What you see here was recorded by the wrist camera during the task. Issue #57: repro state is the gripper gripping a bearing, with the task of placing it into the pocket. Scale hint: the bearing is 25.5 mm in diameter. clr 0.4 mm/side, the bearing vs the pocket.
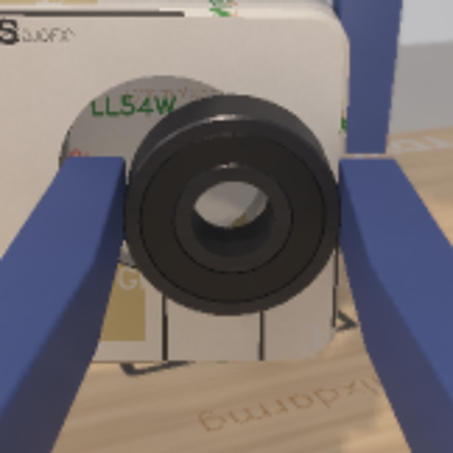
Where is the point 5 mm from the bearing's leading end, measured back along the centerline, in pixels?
(231, 208)
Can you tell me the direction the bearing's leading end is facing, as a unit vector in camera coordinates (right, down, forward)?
[-0.06, -0.29, 0.95]
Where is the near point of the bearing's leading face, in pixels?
(236, 94)
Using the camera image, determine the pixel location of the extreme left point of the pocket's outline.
(57, 172)
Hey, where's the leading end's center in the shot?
(230, 191)
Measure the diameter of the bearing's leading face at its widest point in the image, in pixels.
205
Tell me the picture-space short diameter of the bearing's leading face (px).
188
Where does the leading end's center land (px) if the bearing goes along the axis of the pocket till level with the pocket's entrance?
(230, 190)
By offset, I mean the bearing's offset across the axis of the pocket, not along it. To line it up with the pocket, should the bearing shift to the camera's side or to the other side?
the camera's side
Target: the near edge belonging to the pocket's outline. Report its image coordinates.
(169, 75)
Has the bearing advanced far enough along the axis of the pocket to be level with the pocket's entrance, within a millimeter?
Yes
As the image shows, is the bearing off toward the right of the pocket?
Yes
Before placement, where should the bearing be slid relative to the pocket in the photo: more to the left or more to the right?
It should be slid more to the left.
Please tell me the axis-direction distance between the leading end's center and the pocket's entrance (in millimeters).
1
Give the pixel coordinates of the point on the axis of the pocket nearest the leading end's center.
(164, 179)
